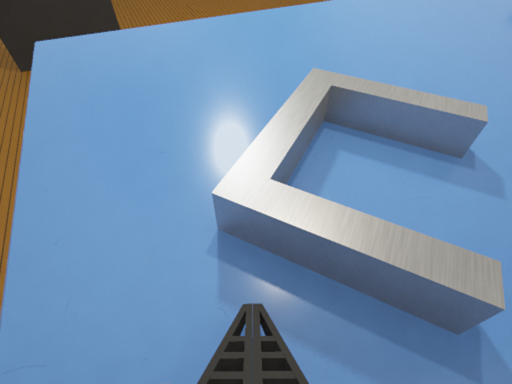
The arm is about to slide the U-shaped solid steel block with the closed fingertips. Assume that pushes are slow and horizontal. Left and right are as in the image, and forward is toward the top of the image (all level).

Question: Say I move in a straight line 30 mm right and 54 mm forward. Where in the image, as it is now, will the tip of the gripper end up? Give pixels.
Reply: (304, 215)

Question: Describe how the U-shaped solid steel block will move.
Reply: It slides along with almost no turn.

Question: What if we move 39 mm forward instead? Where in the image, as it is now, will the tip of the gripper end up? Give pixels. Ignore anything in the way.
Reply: (252, 236)

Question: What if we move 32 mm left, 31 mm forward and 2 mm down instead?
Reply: (194, 250)
